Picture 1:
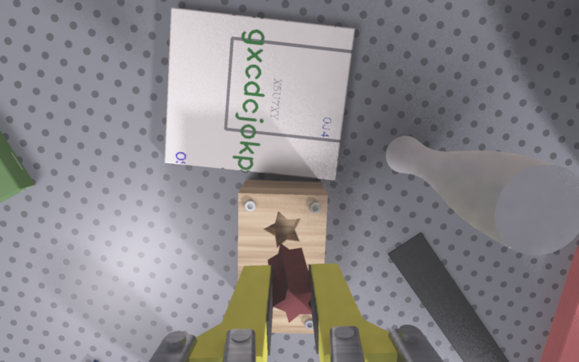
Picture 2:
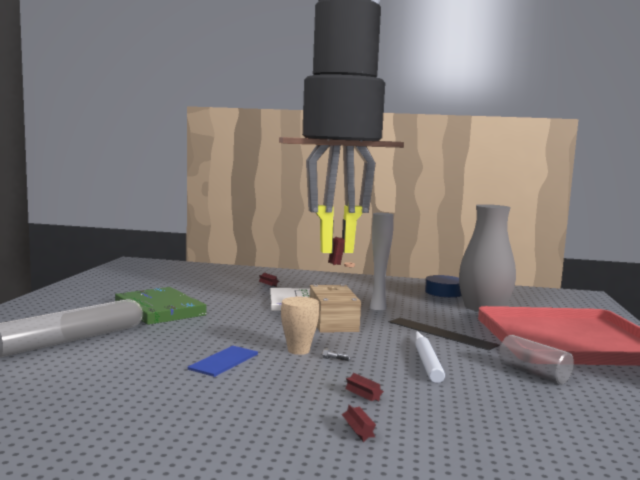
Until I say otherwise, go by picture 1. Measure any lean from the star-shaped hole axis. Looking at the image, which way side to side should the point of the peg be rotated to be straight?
Right
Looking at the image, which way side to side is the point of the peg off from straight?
Left
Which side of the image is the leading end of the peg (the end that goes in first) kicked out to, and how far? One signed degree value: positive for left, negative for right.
6°
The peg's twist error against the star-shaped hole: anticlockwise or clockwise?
The twist error is anticlockwise.
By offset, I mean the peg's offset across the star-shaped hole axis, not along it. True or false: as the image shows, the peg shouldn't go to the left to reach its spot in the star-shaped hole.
False
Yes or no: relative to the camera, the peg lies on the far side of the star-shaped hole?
Yes
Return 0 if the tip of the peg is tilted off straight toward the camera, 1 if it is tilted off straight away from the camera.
0
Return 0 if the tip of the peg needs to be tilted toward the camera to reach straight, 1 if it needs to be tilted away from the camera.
1
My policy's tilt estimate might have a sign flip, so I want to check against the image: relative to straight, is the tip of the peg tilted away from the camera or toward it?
The tip is tilted toward the camera.
